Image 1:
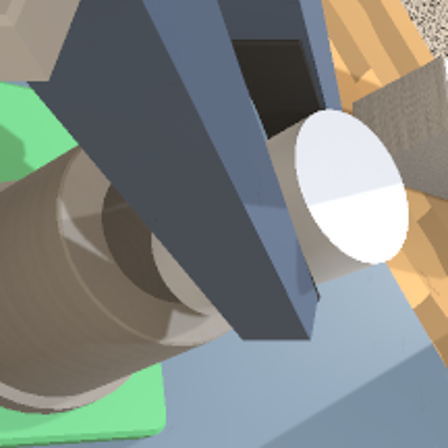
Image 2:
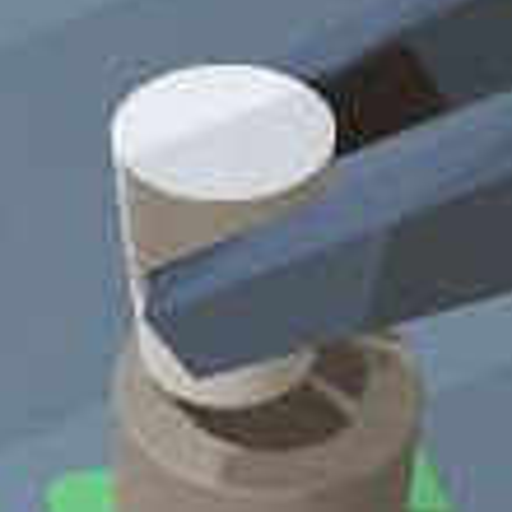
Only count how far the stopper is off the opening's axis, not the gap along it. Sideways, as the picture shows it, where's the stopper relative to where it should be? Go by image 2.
Too far left
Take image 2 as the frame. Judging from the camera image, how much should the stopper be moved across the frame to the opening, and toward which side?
5.2 mm toward the right
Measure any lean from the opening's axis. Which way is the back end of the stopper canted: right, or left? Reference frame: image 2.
It's canted left.
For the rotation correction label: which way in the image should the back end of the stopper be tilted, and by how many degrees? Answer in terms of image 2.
Right, 3°
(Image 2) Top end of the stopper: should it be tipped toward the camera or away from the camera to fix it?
away
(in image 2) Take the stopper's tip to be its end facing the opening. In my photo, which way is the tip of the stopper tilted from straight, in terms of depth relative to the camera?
Away from the camera
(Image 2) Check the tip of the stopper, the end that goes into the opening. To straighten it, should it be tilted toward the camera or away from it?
Toward the camera
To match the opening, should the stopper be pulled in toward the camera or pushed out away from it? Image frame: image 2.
Pulled in
